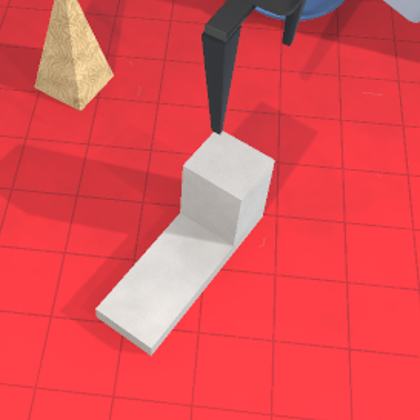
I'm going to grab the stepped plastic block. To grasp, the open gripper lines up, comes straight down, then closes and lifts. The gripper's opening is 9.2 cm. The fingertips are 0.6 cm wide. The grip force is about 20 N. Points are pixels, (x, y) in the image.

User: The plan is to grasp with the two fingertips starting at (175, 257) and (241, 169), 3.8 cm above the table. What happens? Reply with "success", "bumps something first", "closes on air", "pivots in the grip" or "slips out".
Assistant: success
